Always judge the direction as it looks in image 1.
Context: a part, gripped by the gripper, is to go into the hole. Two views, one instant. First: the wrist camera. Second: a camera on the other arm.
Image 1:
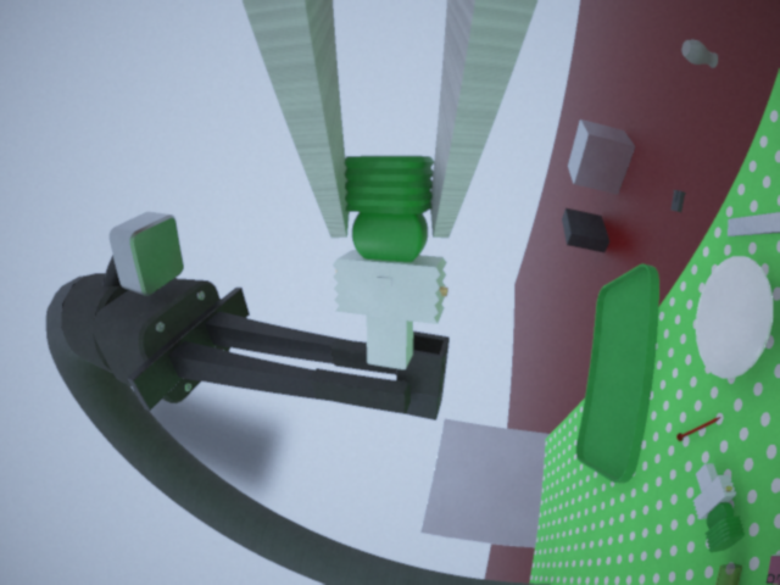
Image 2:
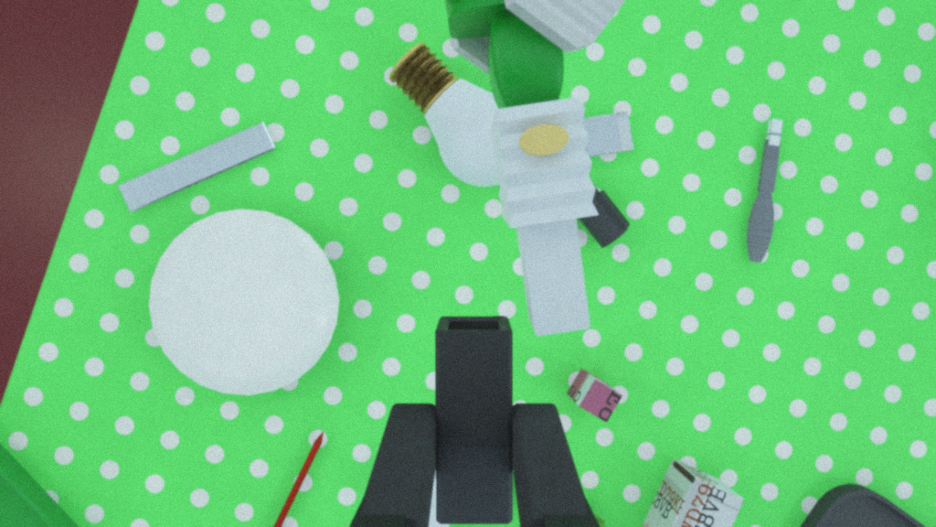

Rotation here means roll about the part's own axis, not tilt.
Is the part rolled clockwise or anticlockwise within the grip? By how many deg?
Clockwise, 17.1 degrees

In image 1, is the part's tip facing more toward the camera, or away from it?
Away

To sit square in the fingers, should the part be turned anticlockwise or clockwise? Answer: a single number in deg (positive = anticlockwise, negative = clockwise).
17.1
